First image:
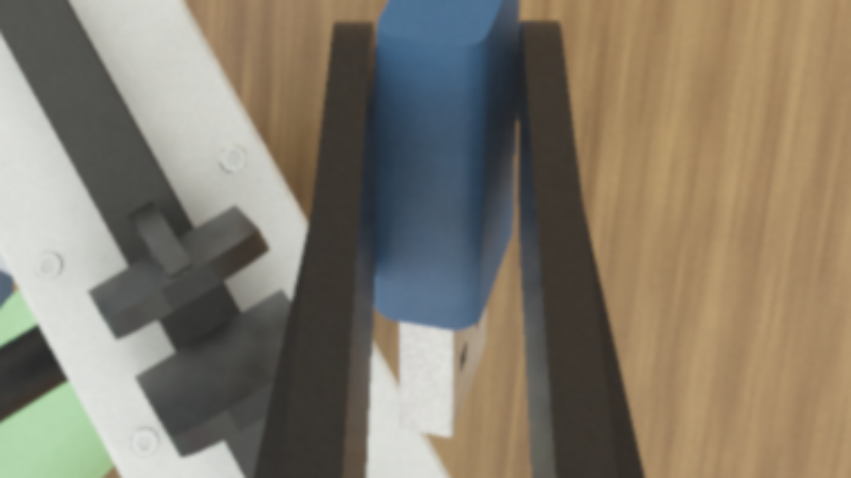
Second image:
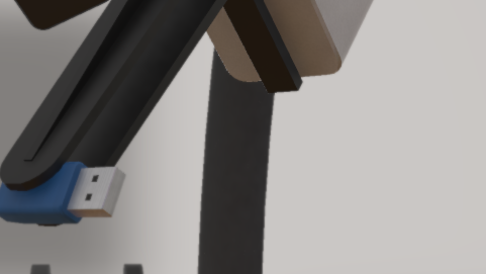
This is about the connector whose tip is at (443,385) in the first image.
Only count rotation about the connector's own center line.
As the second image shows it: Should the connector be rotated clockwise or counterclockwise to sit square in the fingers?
clockwise

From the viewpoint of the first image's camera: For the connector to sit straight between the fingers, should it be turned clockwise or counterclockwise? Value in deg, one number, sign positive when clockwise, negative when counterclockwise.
-14

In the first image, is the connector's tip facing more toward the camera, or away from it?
away

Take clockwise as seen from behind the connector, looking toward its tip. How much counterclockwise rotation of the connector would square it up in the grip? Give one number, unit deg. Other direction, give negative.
14
